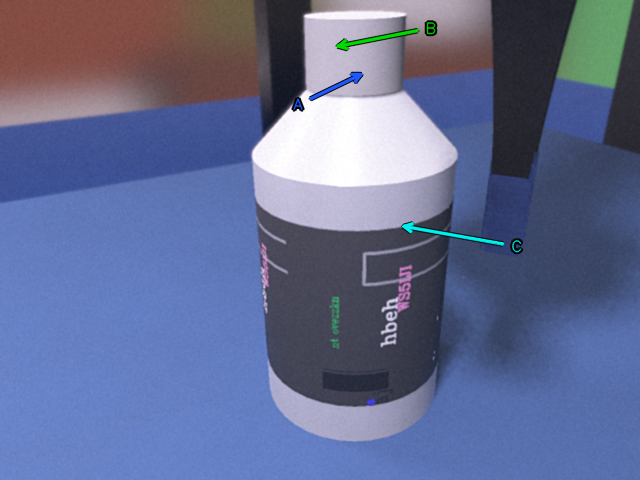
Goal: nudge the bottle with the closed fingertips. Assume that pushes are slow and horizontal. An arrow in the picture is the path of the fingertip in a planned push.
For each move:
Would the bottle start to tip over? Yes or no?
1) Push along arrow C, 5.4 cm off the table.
No
